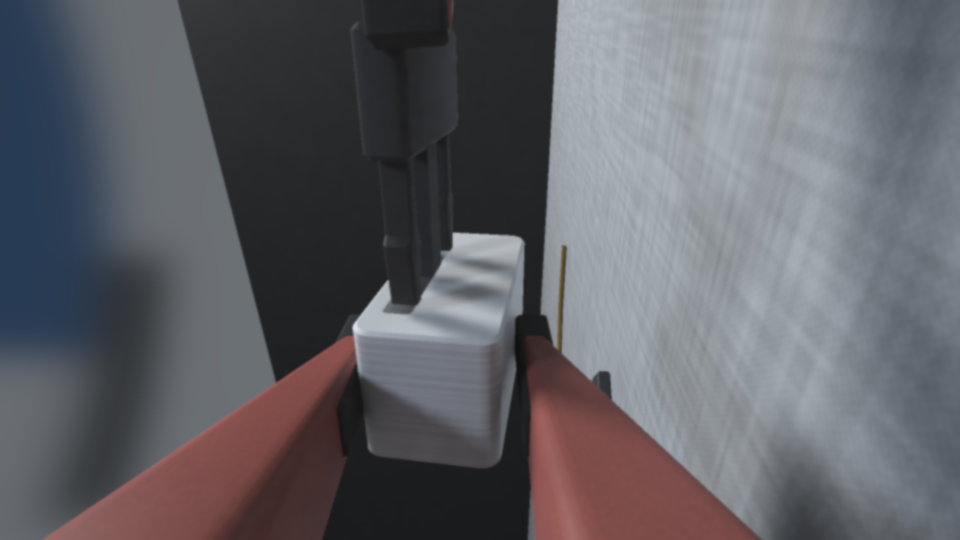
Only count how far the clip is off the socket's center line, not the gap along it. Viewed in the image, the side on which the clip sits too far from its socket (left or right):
Right

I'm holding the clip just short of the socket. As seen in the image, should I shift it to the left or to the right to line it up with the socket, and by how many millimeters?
To the left, 1.2 mm

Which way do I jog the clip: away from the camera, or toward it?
away

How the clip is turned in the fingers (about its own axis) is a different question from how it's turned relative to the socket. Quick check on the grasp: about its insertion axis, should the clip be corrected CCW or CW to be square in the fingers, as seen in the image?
CCW
